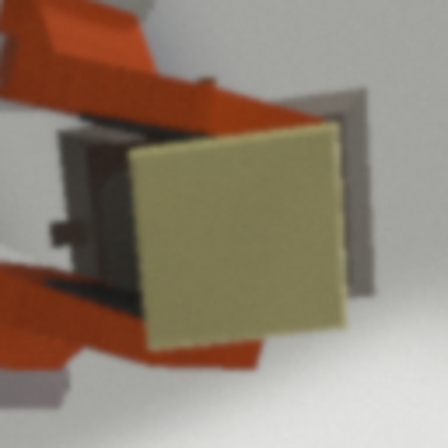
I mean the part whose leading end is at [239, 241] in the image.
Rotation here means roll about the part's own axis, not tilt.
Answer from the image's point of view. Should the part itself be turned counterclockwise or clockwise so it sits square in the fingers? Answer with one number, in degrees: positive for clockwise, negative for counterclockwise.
19
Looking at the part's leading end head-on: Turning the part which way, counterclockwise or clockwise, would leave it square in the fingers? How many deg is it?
19° clockwise
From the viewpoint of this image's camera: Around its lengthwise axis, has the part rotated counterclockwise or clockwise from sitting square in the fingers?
counterclockwise
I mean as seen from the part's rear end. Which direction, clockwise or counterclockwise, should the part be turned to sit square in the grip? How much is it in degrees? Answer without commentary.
19° counterclockwise
